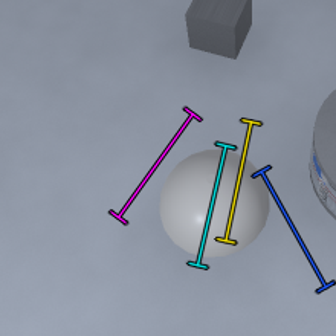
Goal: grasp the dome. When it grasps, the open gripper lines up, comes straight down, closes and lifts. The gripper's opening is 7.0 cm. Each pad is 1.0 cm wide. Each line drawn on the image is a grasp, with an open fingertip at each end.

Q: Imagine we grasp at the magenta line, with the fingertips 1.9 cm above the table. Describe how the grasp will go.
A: The fingers miss it, and close on air.
